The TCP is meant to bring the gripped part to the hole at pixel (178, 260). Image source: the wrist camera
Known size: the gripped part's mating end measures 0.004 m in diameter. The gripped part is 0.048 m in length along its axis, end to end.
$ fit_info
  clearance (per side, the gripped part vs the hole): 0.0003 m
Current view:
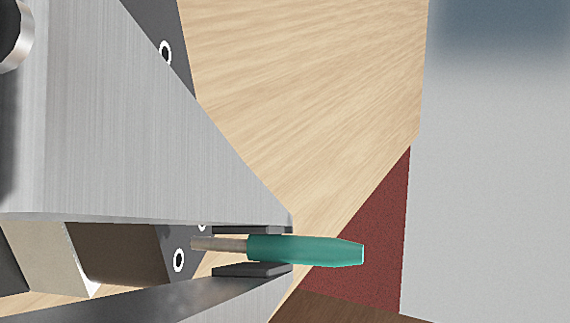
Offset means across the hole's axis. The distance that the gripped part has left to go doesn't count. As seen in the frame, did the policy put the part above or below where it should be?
Above

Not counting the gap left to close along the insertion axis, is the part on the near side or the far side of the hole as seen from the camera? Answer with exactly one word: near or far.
near

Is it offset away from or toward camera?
Toward

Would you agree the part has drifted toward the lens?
Yes
